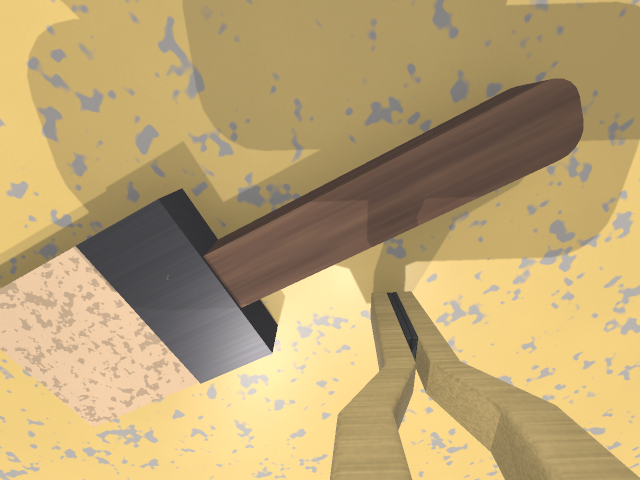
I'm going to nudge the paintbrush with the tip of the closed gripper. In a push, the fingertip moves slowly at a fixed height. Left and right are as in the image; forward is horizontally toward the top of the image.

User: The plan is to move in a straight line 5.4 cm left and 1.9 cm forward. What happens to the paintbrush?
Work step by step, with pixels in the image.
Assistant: The push goes from [390, 305] to [207, 250].
In the image, it goes mostly left.
The center of mass is at [211, 281].
The push's line passes above the center of mass.
Pushing left, above the center of mass, turns it counterclockwise.
Answer: It slides, and turns counterclockwise by about 20° (seen from above).

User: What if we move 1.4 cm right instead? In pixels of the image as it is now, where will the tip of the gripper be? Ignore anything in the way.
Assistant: [436, 305]
